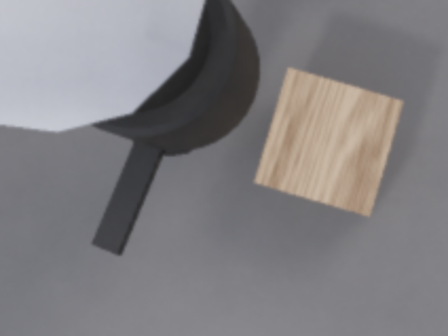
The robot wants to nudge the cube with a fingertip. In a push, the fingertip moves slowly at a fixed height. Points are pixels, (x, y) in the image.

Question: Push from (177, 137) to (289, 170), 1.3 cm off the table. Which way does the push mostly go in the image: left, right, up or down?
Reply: right

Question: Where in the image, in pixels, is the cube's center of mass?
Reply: (331, 146)

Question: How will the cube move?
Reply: It slides, and turns counterclockwise by about 5° (seen from above).
